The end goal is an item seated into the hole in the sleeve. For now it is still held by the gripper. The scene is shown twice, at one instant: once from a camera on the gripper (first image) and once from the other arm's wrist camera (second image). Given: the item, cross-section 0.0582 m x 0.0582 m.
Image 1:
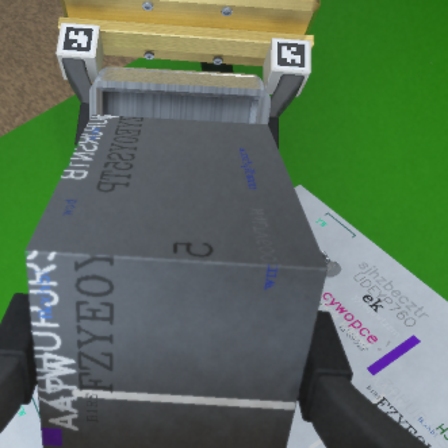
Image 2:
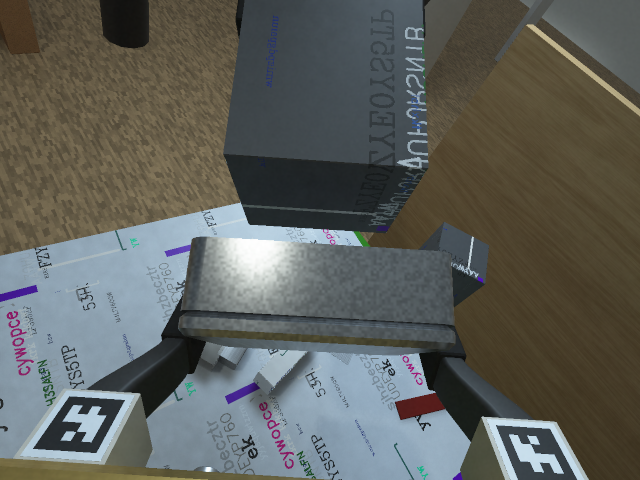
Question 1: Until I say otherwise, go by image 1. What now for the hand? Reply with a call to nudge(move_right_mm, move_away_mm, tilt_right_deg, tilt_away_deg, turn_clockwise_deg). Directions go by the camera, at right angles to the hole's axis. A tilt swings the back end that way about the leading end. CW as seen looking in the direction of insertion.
nudge(-0.1, 0.2, 0, 0, 0)

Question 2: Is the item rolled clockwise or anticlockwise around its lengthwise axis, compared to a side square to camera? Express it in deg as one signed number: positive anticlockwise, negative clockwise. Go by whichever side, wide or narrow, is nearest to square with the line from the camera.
-1

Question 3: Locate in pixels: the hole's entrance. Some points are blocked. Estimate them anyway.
[175, 169]

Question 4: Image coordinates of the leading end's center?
[174, 197]

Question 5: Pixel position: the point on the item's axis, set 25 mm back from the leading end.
[173, 232]

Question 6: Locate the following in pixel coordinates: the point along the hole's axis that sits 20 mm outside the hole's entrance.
[174, 190]

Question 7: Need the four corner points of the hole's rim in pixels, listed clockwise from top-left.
[101, 92], [258, 101], [240, 236], [102, 228]

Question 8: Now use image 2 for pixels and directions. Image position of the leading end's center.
[321, 202]

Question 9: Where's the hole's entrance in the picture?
[317, 273]

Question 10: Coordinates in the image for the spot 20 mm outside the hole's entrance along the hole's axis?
[320, 217]

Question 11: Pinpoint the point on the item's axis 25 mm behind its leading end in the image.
[324, 140]

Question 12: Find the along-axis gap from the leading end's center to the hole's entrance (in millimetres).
26

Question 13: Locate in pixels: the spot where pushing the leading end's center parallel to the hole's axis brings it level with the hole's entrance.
[317, 273]

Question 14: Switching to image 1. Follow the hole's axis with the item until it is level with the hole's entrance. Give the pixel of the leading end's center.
[175, 168]
